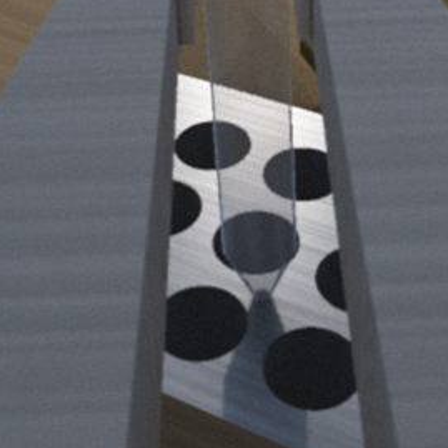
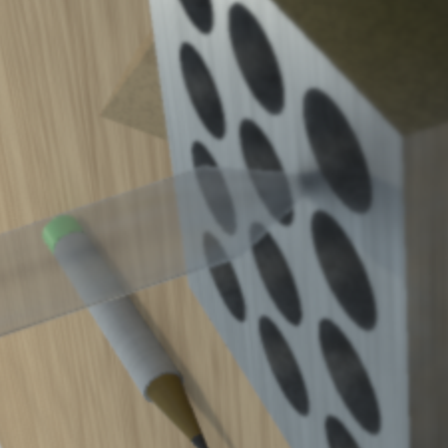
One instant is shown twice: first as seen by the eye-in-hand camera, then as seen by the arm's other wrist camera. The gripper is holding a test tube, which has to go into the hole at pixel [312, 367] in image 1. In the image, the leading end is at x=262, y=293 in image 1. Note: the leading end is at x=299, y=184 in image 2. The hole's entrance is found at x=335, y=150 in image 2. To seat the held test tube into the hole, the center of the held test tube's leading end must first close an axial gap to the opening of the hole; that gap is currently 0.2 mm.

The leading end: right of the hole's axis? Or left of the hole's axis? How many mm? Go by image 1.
left, 7.3 mm
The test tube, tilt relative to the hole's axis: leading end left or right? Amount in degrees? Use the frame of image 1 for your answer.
right, 1°
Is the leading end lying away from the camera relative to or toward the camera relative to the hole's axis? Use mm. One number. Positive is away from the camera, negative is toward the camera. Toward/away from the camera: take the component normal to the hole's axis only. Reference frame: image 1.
+13.6
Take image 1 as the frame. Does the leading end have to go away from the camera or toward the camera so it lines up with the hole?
toward
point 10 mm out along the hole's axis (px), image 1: x=312, y=316
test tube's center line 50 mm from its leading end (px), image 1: x=247, y=23
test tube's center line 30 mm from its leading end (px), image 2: x=65, y=263
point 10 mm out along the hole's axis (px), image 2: x=249, y=177
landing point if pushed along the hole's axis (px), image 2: x=301, y=184
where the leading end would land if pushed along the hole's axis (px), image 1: x=262, y=294
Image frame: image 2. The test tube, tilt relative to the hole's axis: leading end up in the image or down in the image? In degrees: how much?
up, 1°
